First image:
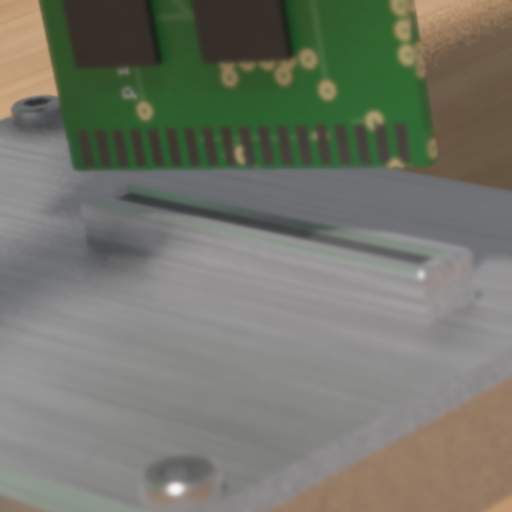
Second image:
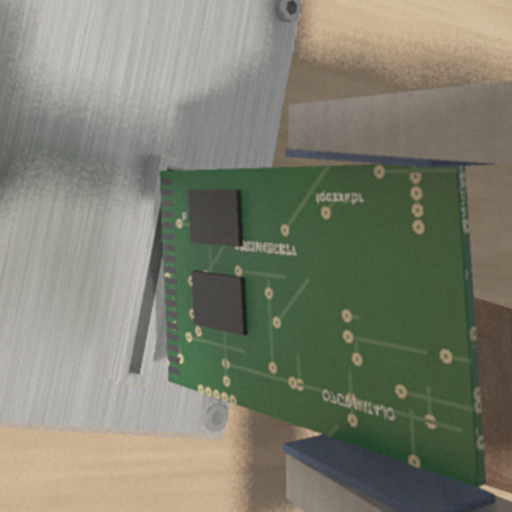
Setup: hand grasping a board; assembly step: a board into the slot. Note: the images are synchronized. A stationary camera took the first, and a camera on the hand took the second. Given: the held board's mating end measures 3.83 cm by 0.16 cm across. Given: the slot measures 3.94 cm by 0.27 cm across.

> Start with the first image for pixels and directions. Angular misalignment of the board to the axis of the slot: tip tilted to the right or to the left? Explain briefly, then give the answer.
Tip at (248, 167)
10 mm back along its center line: (228, 58)
If it were straight, that would be at (235, 59)
The difference has a component of 6.6 px to the left
At about 11.28 px/mm, that's 6.6 / 11.28 = 0.6 mm
Its tail end leans asin(0.6 / 10) = 3° that way, so its tip points to the right
Final answer: right

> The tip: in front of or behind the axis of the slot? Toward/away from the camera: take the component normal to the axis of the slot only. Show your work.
The first image: tip at (248, 167), slot at (265, 221)
The second image: tip at (166, 274), slot at (155, 270)
Let g be the gap along the axis, d the offset away from the first image's camera, and s the offset to the right in the first image
s ≈ -1.0 mm
In the first image it looks 5.1 mm out along the axis: 0.95 g + 0.32 d = 5.1
In the second image it looks 0.1 mm across the axis (down is positive): -0.79 d + 0.61 s = 0.1
Solving: g = 5.7 mm, d = -0.9 mm
Final answer: in front

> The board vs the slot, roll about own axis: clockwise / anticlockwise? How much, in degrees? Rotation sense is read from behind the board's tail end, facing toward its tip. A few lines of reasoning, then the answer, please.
Across its tip, its midline runs from (78, 169) to (433, 165)
Matched to the slot, that would run from (108, 155) to (405, 179)
So it's rolled about 13° anticlockwise
Final answer: anticlockwise, 13°

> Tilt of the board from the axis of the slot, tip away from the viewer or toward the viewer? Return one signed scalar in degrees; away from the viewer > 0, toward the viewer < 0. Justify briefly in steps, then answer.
If it were straight, the board would be seen about 73° from end-on
It's seen about 76° from end-on
Its tail end leans 76 - 73 = 3° away from the viewer, so its tip points toward the viewer
Final answer: -3

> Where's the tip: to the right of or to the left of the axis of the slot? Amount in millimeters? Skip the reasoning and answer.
left, 1.0 mm

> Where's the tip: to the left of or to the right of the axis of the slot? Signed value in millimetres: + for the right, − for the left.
-1.0
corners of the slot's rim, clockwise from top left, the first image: (109, 195), (129, 186), (439, 251), (419, 261)
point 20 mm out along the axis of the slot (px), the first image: (241, 6)
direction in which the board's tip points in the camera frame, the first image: [0.16, 0.91, 0.38]
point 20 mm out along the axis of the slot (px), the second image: (221, 290)
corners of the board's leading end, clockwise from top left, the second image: (158, 171), (166, 170), (174, 379), (167, 380)
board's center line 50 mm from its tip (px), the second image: (386, 308)
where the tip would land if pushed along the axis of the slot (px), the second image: (149, 269)
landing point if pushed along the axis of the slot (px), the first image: (255, 226)

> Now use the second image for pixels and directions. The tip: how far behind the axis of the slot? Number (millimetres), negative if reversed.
-1.4
